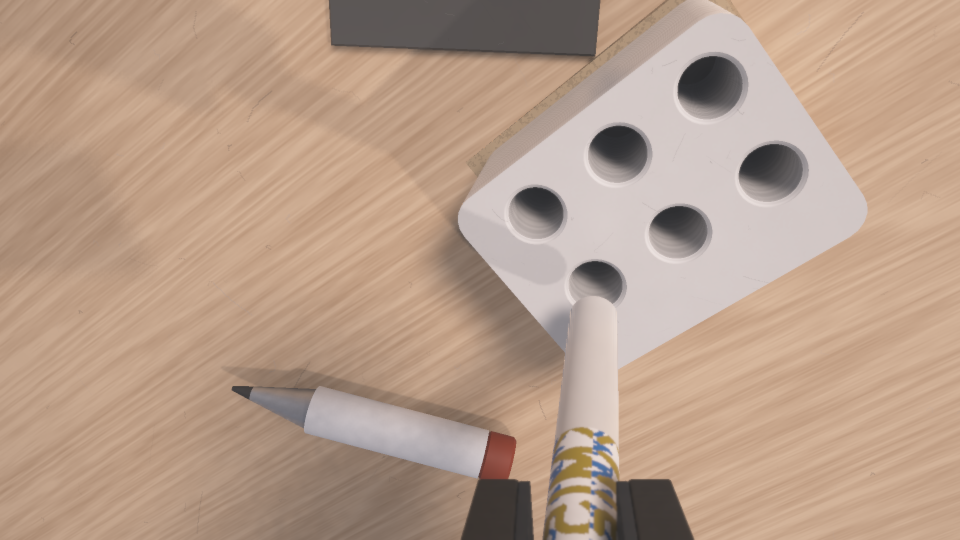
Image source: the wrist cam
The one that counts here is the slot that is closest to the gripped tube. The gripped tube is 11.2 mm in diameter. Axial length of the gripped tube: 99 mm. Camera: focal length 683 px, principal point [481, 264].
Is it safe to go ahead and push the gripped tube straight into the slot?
Yes. It's lined up and straight, so slide it straight in.
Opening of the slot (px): [595, 287]
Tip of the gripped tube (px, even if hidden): [593, 315]
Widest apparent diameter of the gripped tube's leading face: 43 px
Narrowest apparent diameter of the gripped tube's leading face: 37 px
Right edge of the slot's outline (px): [622, 288]
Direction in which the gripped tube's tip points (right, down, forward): [0.17, -0.42, 0.89]
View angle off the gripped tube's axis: 29°
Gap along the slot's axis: 14.8 mm
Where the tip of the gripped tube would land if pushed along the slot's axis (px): [594, 287]
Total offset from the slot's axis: 0.1 mm
